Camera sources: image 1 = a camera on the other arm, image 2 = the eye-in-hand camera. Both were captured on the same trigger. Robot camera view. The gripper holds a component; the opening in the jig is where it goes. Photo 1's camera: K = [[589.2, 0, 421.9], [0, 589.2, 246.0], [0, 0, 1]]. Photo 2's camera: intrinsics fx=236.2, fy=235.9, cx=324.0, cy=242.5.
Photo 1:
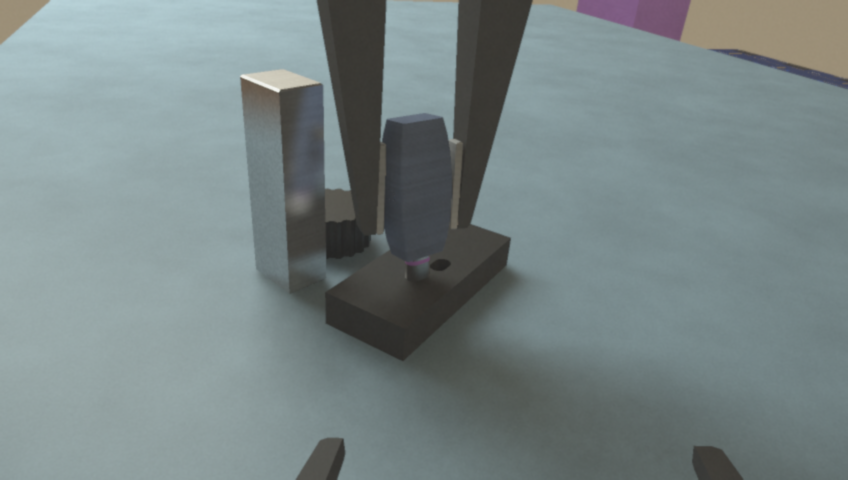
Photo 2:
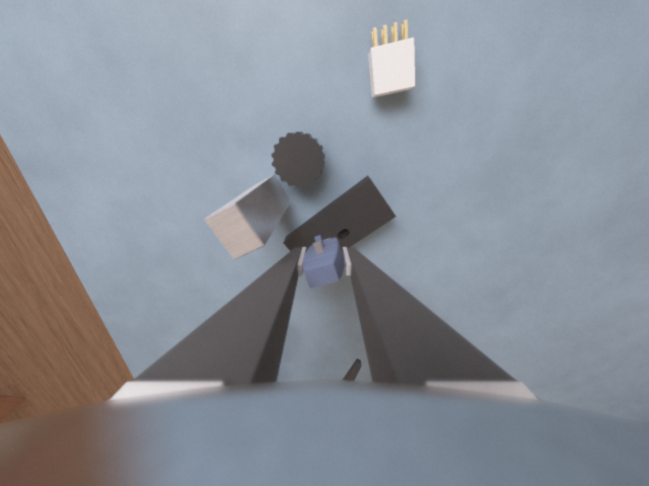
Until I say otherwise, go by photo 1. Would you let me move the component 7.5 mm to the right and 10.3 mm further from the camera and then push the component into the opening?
No. Swing the component's back end 5 degrees to the right and 6 degrees nearer to the camera, pivoting on its tip. Twist it 20 degrees anticlockwise, as seen from its back end. Then make that move, and slide it straight in.
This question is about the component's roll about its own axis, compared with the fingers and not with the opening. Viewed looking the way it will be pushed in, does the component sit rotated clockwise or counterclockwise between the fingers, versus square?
counterclockwise
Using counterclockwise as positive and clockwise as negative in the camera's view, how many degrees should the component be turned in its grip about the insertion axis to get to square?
-18°
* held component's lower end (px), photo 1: (417, 277)
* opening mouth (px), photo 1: (440, 264)
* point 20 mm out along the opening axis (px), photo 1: (445, 214)
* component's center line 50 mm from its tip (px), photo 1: (415, 130)
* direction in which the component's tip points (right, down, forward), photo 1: [0.01, 0.92, 0.39]
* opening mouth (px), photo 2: (343, 234)
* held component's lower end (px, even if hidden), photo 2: (327, 242)
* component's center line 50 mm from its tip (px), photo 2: (321, 272)
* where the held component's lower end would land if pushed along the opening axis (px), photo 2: (327, 242)
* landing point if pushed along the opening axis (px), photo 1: (417, 278)
